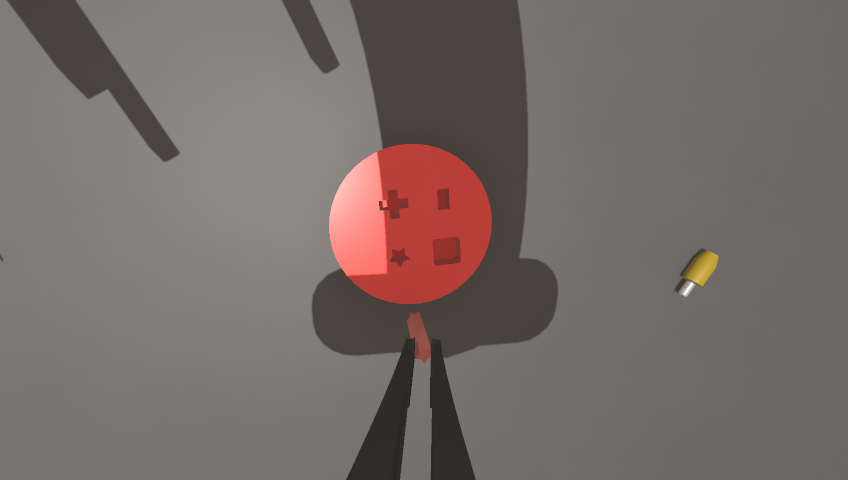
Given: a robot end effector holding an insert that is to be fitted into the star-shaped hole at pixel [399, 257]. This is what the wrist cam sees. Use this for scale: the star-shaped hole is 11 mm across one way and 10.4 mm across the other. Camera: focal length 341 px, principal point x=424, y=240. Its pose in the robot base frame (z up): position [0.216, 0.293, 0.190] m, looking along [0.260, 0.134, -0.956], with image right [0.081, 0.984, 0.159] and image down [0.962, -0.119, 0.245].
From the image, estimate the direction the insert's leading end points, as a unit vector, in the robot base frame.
[-0.01, 0.00, -1.00]
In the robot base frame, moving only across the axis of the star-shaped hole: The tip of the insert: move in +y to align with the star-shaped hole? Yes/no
No
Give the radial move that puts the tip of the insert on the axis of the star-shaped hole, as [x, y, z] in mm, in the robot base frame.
[-36.6, -4.9, 0.0]
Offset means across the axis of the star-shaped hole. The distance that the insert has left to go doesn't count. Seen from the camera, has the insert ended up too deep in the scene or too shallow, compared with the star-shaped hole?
Too deep
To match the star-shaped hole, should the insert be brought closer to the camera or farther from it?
Closer
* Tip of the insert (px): x=414, y=318
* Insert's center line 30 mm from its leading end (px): x=422, y=347
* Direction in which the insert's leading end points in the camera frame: [-0.16, -0.26, 0.95]
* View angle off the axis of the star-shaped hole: 18°
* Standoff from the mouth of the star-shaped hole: 0.2 mm
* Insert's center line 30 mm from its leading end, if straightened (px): x=422, y=347
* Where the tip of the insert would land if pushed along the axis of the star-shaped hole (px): x=414, y=317
